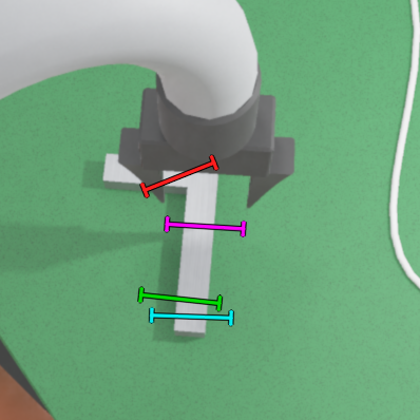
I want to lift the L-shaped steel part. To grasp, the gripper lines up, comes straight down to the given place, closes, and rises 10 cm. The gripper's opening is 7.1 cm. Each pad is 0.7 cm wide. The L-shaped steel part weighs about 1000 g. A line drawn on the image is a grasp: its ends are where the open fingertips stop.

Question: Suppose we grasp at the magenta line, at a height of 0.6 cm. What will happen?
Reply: It's held firmly, and lifts cleanly.
